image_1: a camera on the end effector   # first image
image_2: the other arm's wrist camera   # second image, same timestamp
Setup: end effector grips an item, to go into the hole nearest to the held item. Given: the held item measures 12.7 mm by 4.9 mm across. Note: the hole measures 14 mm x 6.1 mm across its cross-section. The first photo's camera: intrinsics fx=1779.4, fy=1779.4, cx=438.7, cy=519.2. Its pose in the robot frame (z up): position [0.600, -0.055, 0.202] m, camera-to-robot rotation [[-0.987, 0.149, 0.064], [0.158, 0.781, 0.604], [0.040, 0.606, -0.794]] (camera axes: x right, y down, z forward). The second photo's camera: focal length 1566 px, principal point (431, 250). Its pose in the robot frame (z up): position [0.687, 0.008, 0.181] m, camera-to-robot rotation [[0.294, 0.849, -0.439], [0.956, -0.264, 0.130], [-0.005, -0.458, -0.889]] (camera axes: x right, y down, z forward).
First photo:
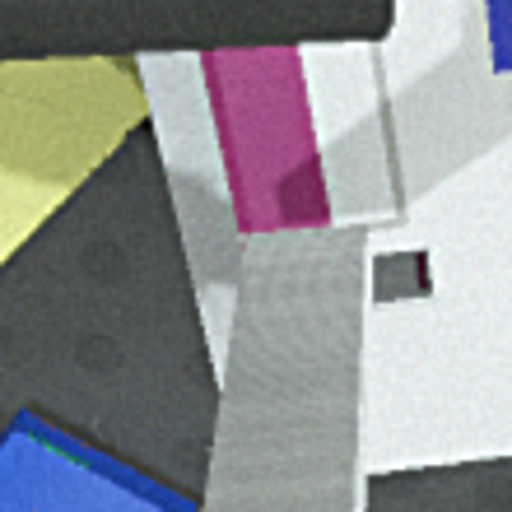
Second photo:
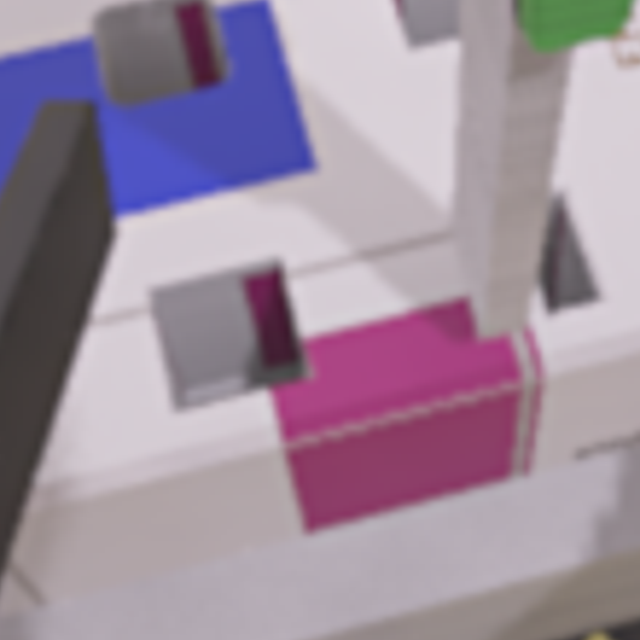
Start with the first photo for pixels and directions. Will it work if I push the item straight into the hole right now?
Not yet. Shift the item 6.3 mm to the right and 8.3 mm further from the camera. Then push it straight in.
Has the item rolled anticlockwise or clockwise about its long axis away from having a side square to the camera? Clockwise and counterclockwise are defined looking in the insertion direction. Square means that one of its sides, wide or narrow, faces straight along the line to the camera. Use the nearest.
anticlockwise
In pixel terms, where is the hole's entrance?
(368, 283)
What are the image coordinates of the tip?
(309, 249)
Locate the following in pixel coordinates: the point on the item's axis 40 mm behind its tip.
(288, 477)
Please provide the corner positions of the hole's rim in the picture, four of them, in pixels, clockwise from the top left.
(300, 268), (426, 250), (434, 299), (310, 315)
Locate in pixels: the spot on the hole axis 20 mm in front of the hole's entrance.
(369, 382)
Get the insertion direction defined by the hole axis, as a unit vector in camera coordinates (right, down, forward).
[-0.04, -0.61, 0.79]
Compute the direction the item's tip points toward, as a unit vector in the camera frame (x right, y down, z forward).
[-0.01, -0.61, 0.79]
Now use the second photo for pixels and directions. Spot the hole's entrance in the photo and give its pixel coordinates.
(555, 249)
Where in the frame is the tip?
(488, 278)
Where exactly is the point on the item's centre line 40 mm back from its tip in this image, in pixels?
(510, 68)
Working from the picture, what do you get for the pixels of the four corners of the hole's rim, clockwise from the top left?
(510, 202), (563, 189), (603, 298), (548, 313)
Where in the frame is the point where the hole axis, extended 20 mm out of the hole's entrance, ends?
(569, 155)
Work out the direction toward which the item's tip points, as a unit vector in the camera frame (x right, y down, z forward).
[-0.01, 0.43, 0.90]
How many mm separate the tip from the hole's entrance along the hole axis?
7.4 mm
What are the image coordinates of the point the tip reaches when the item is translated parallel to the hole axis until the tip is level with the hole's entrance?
(487, 309)
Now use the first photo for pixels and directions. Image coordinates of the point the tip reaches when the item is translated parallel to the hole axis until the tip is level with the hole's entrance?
(311, 215)
